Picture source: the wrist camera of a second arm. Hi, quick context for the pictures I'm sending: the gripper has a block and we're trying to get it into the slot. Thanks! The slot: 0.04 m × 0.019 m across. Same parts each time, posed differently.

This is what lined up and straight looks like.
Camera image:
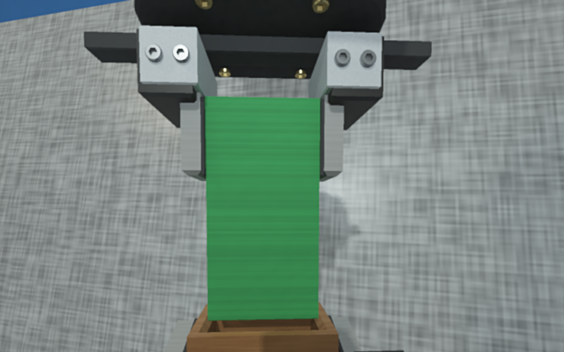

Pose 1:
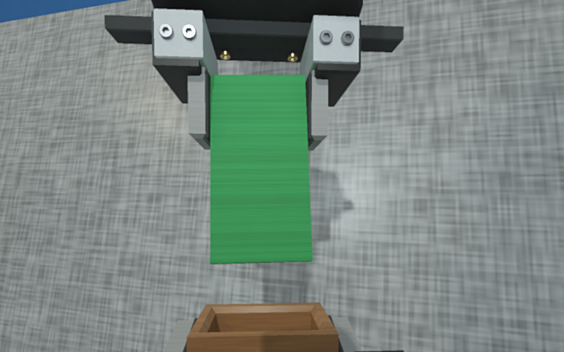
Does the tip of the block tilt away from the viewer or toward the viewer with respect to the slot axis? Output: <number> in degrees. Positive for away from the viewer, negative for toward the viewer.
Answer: -10

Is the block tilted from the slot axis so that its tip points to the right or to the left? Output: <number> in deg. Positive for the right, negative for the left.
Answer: 1
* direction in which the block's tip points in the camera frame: [0.03, 0.99, -0.12]

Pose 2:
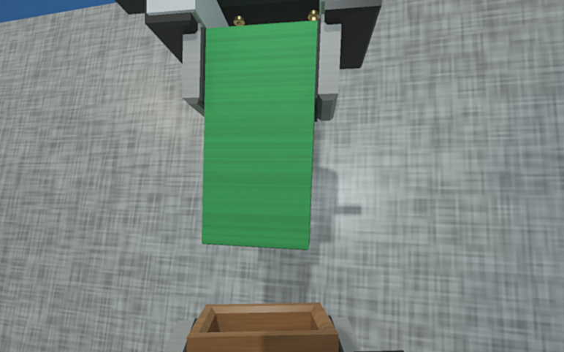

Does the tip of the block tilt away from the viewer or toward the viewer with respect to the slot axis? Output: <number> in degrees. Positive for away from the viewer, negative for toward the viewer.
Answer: 0

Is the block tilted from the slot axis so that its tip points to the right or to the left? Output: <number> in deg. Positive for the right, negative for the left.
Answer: -2
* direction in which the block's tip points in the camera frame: [-0.03, 1.00, 0.04]
